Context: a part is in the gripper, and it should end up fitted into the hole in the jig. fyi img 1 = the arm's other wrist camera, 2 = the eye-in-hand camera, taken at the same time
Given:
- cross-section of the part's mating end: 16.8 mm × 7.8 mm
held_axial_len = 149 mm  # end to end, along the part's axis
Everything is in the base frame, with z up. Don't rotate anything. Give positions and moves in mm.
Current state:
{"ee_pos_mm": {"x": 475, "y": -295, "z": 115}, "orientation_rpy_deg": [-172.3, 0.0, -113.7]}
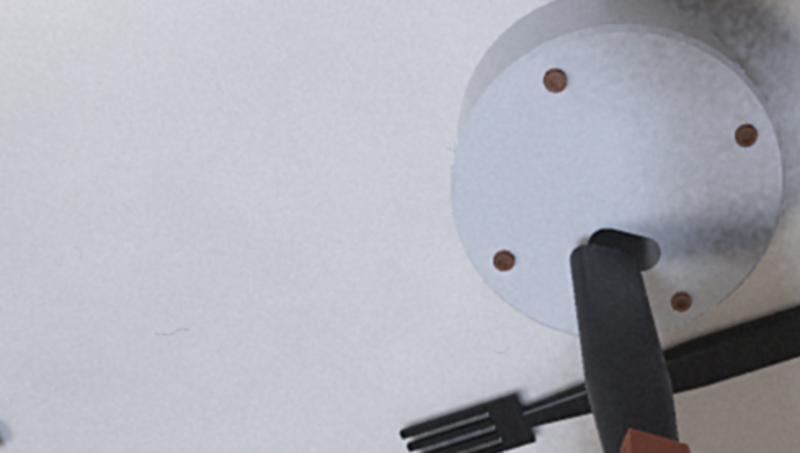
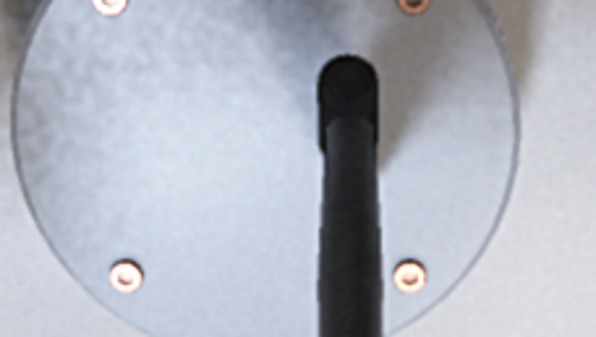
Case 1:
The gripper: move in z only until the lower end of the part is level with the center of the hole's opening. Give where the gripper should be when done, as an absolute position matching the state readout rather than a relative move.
{"x": 475, "y": -295, "z": 109}
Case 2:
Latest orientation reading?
[-172.3, 0.0, -113.7]
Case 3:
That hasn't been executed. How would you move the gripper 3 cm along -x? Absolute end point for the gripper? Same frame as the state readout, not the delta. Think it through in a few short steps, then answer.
Now at {"x": 475, "y": -295, "z": 115}
Move by {"x": -30, "y": 0, "z": 0}
x: 475 - 30 = 445
y: -295 + 0 = -295
z: 115 + 0 = 115
=> {"x": 445, "y": -295, "z": 115}
